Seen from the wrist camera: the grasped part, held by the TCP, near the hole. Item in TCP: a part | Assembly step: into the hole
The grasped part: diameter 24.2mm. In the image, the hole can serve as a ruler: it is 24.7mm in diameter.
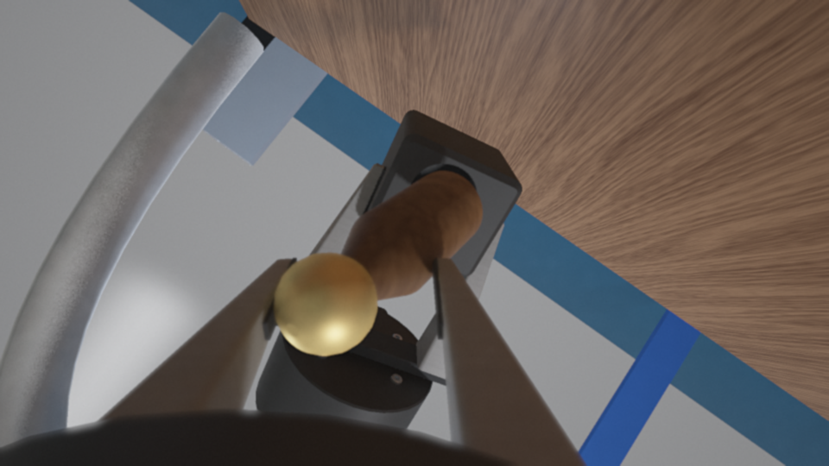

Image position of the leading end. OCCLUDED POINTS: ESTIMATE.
(447, 207)
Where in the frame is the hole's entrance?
(442, 196)
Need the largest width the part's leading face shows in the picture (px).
72 px
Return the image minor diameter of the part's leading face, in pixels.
61 px
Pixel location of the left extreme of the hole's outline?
(408, 203)
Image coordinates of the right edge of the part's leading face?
(481, 206)
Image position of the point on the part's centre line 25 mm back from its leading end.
(409, 237)
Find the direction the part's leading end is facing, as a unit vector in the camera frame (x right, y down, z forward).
[0.48, -0.38, 0.79]
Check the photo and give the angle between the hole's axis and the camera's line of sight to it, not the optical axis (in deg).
21.7 deg
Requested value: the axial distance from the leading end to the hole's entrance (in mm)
18.1 mm
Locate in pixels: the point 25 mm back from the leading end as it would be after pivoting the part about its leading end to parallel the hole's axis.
(454, 242)
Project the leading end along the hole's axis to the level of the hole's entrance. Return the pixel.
(443, 187)
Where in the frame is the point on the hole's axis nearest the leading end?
(446, 217)
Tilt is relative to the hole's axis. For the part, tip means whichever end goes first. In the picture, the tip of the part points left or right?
right
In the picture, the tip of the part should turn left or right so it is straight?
left
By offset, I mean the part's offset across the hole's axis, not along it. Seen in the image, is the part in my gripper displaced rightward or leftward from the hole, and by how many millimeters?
Rightward, 1.0 mm
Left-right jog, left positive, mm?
1.0 mm
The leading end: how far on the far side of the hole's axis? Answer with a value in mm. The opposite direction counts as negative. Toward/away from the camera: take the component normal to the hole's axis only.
-3.5
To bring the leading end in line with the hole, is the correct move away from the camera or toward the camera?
Away
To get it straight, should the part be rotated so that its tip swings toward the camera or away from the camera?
Toward the camera
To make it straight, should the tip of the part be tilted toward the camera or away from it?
The tip should be tilted 6.4° toward the camera.
